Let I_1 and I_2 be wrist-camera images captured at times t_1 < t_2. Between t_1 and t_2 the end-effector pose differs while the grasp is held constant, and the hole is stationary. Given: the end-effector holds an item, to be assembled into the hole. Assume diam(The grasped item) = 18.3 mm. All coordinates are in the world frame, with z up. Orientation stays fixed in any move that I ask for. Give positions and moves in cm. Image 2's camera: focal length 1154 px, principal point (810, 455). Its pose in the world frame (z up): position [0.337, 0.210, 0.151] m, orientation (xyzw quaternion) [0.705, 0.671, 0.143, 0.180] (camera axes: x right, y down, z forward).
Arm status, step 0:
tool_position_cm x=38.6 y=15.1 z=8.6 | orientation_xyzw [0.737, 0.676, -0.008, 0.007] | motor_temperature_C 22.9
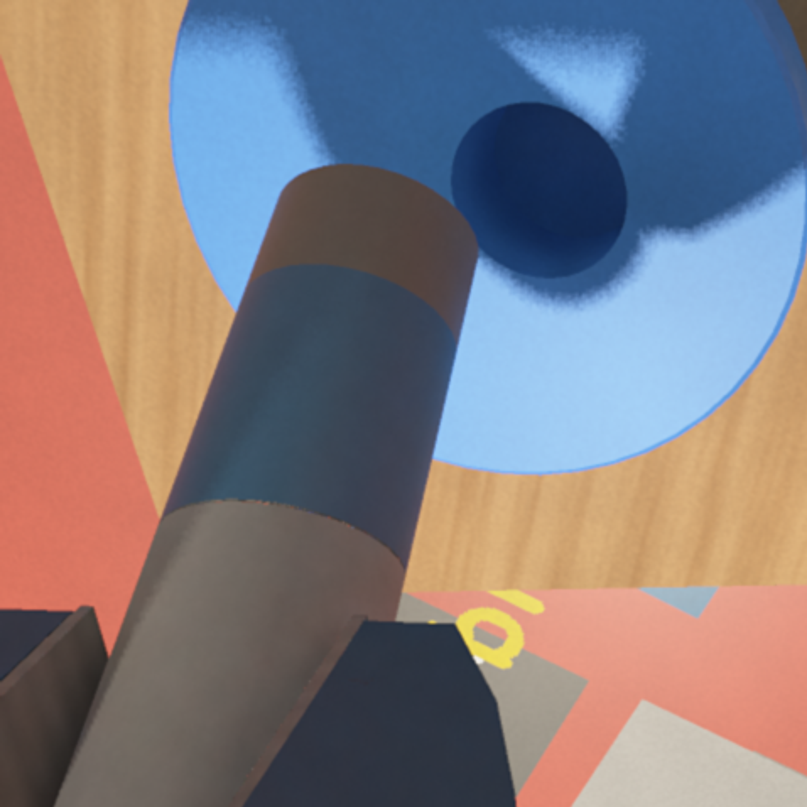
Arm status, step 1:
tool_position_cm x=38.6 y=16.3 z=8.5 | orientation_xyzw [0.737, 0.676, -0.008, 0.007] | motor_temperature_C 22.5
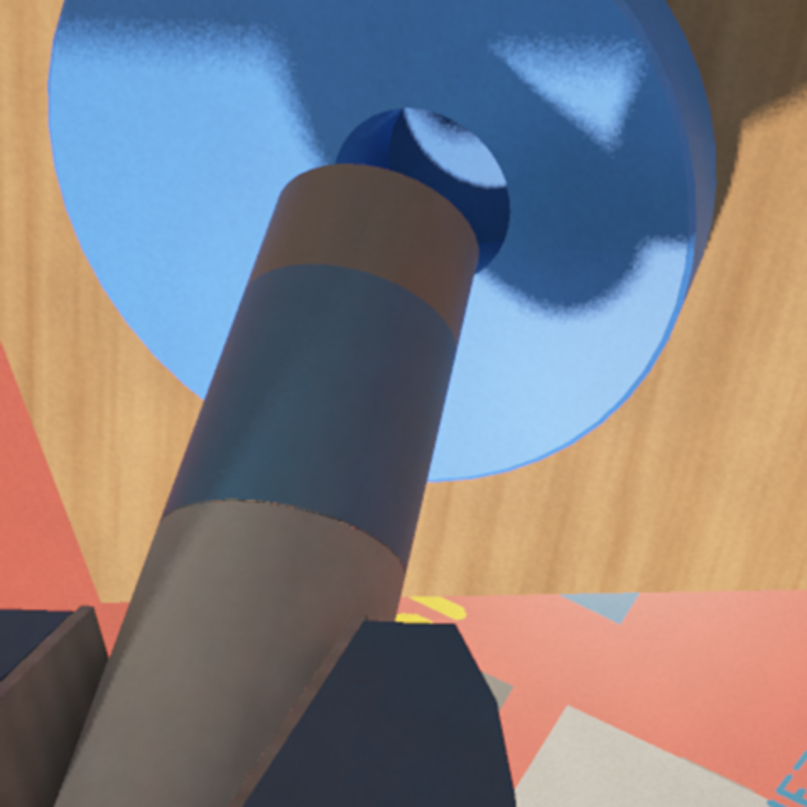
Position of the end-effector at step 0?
x=38.6 y=15.1 z=8.6
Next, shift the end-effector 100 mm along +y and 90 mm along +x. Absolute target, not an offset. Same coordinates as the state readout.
x=47.6 y=26.3 z=8.5
